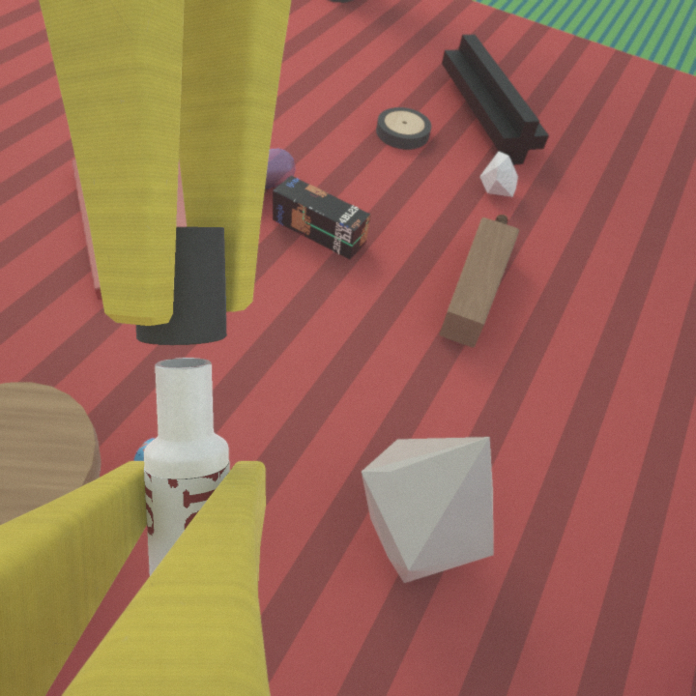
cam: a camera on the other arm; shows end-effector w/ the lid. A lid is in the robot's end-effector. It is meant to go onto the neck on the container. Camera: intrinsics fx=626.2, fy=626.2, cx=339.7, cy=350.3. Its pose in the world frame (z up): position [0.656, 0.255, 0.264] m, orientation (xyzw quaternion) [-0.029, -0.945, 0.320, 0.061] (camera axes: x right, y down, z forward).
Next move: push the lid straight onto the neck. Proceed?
Yes. It's lined up and straight, so push it straight on.

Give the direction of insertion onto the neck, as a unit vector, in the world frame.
[0.00, 0.67, -0.74]

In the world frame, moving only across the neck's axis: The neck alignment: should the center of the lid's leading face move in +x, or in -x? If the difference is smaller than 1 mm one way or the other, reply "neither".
neither

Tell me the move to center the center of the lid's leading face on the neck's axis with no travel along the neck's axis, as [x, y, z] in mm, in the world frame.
[0.0, 0.0, 0.0]
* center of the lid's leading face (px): x=182, y=337
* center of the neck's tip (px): x=183, y=362
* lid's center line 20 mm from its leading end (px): x=178, y=236
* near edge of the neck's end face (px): x=183, y=368
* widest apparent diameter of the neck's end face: 56 px
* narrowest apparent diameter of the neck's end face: 11 px
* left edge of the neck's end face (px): x=155, y=364
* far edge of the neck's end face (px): x=183, y=357
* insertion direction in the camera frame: [-0.01, 0.98, 0.18]
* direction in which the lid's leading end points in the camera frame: [-0.01, 0.98, 0.18]
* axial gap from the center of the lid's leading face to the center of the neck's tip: 5.1 mm
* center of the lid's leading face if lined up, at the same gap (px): x=182, y=337
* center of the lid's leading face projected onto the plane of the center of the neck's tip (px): x=183, y=362
